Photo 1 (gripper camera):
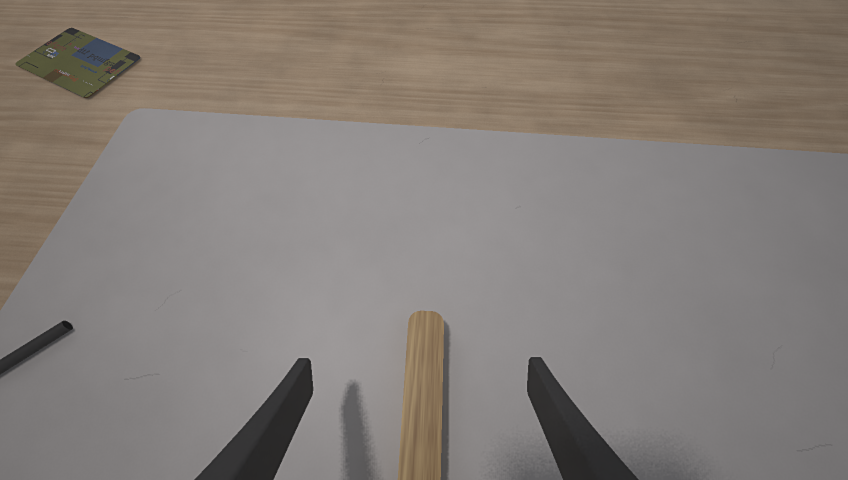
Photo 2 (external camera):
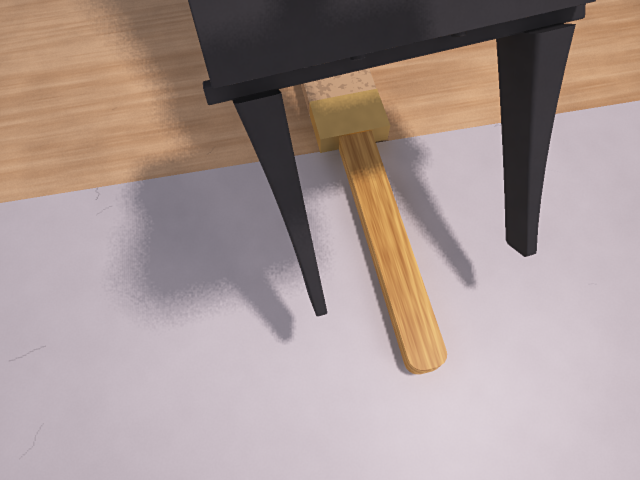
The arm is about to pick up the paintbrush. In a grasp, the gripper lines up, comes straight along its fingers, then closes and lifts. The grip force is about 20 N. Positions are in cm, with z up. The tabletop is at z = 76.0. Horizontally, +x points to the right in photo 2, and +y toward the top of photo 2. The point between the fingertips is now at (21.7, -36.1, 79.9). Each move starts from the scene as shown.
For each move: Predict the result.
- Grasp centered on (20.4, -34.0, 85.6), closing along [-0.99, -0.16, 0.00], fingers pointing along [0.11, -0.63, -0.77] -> The fingers miss it, and close on air.
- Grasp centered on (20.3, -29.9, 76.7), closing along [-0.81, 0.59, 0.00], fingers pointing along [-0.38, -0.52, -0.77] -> A finger hits the paintbrush on the way in.
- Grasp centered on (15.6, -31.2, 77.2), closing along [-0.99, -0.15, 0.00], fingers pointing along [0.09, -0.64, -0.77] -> A finger hits the paintbrush on the way in.
